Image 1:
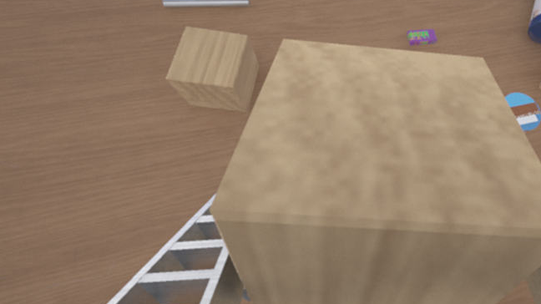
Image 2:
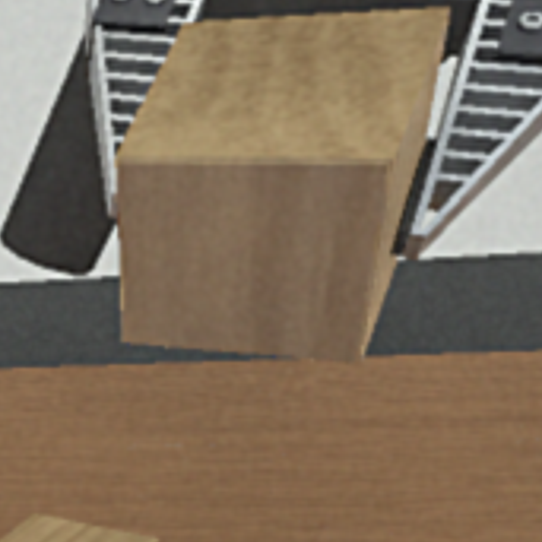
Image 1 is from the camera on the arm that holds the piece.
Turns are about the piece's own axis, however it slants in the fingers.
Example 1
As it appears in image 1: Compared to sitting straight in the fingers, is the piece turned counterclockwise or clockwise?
Clockwise

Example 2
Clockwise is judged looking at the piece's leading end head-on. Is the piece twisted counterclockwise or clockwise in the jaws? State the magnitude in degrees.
Counterclockwise, 9.6 deg

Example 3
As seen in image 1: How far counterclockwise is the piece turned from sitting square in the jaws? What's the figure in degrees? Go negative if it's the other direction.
-9.6

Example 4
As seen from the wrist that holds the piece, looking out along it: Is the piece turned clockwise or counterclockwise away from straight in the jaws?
Clockwise
